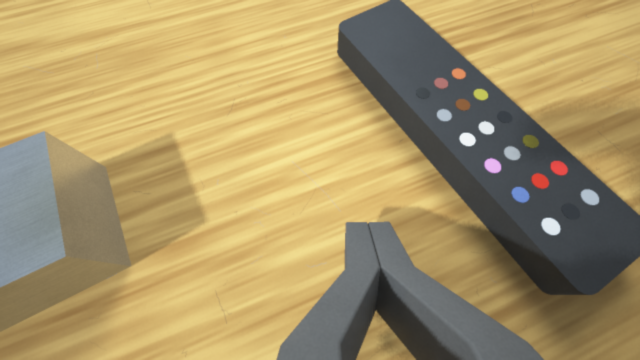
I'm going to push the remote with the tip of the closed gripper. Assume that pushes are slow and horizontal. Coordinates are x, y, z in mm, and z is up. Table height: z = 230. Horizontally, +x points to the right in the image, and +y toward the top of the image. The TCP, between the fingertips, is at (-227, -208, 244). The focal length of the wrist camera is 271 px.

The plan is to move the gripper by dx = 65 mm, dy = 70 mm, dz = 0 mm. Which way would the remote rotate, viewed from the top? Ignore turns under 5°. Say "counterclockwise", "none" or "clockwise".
counterclockwise

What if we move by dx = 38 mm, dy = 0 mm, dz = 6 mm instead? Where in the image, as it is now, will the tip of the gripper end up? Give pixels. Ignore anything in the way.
(465, 240)

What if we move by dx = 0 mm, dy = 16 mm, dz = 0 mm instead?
(363, 205)
